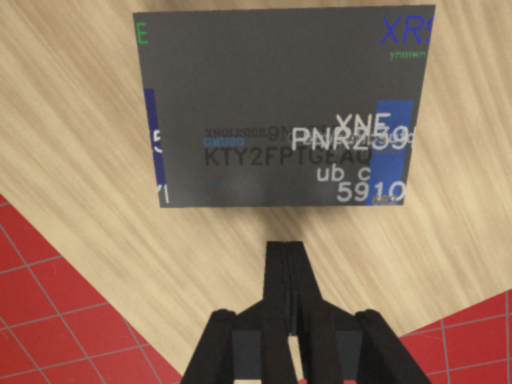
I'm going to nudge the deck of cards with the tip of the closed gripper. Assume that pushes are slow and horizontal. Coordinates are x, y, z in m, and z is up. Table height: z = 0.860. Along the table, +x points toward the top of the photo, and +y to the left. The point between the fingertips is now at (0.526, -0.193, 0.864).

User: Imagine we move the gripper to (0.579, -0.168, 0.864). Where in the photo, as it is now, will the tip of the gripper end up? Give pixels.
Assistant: (226, 149)

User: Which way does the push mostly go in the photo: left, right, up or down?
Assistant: up

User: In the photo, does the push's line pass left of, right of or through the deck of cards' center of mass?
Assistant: Left of it

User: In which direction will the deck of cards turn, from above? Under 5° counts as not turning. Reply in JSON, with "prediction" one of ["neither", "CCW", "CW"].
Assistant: {"prediction": "CW"}
